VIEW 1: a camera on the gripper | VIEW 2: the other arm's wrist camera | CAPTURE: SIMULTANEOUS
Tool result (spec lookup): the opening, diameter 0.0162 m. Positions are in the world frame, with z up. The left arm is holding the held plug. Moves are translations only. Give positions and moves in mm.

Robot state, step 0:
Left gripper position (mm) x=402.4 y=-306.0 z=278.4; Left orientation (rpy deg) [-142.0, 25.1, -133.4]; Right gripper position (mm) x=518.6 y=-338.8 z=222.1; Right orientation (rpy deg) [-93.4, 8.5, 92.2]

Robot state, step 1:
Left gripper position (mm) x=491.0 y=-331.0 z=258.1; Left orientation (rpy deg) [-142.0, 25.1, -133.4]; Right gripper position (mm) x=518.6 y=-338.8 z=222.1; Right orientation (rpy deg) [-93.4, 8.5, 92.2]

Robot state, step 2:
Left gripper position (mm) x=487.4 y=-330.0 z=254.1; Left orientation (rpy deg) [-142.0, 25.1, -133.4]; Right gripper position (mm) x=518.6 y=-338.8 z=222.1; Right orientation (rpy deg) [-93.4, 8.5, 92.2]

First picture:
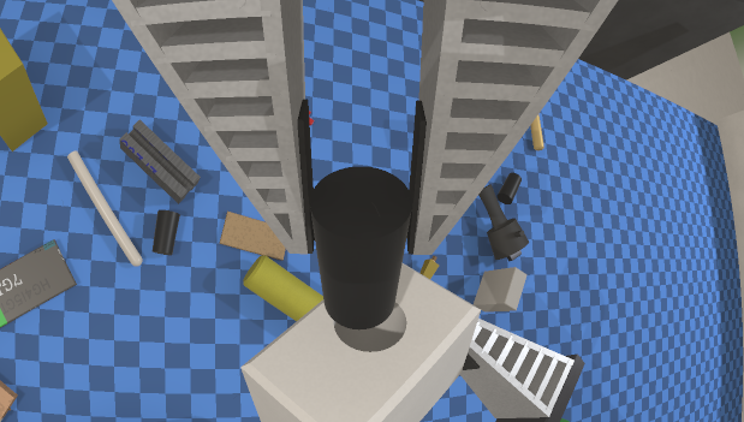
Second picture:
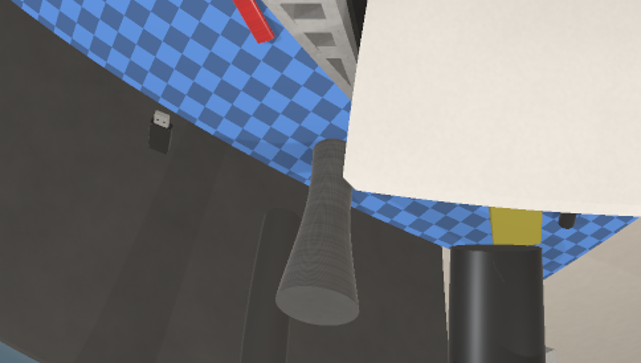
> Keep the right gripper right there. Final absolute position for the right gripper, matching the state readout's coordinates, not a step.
x=518.6 y=-338.8 z=222.1
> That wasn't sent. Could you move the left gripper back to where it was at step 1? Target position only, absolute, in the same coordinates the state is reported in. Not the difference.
x=491.0 y=-331.0 z=258.1
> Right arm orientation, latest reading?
[-93.4, 8.5, 92.2]
